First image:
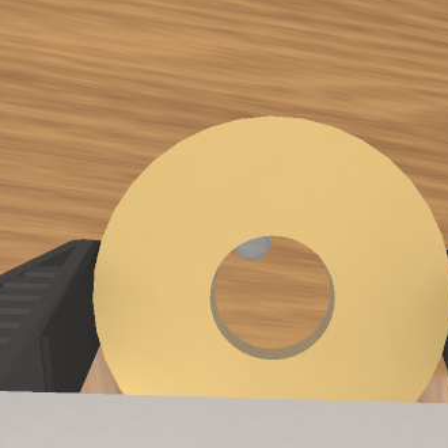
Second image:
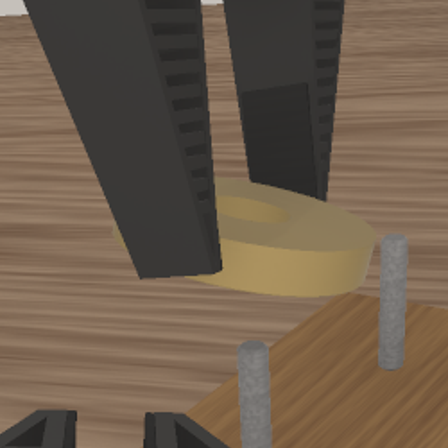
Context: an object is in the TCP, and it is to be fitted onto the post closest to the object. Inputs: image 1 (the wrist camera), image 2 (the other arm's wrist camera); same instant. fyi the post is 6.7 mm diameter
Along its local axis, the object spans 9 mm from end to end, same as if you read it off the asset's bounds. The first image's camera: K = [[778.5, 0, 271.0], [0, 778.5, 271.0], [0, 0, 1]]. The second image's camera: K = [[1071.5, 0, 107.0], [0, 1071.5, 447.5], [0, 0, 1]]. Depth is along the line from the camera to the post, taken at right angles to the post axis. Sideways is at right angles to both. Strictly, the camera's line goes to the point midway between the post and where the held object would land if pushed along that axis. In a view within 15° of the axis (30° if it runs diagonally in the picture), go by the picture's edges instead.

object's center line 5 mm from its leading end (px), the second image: [242, 228]
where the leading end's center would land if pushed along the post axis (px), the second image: [242, 343]
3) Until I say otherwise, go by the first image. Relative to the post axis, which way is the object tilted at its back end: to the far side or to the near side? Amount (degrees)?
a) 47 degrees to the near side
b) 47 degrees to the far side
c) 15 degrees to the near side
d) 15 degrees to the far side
c
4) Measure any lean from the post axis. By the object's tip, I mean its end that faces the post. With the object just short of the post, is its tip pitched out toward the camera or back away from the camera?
Back away from the camera
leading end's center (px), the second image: [237, 252]
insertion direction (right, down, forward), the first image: [-0.17, -0.28, 0.94]
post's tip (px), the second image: [252, 345]
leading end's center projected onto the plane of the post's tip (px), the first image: [252, 256]
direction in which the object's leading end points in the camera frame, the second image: [-0.15, 0.88, 0.45]
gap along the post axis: 20.9 mm
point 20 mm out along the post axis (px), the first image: [271, 275]
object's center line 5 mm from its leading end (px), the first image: [272, 295]
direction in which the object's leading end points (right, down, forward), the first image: [0.00, -0.09, 1.00]
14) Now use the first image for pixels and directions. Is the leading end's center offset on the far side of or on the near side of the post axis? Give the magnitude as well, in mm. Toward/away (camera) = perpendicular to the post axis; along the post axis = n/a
far side, 2.1 mm
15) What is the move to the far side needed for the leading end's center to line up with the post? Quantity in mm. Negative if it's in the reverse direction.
-2.1
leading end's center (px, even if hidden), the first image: [272, 291]
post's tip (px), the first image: [253, 244]
